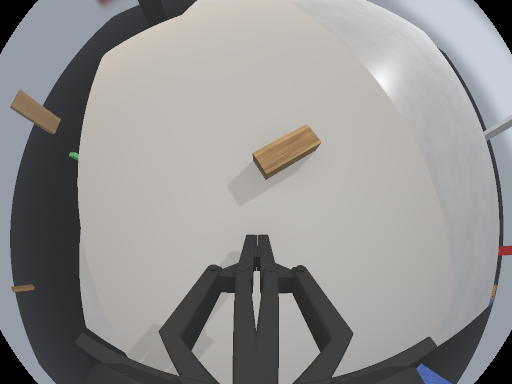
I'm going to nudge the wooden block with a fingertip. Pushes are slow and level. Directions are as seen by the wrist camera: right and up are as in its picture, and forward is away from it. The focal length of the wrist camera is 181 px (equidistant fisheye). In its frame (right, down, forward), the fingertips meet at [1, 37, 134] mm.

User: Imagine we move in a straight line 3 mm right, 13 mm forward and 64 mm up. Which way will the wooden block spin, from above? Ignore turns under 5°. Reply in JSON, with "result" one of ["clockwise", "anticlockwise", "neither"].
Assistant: {"result": "clockwise"}
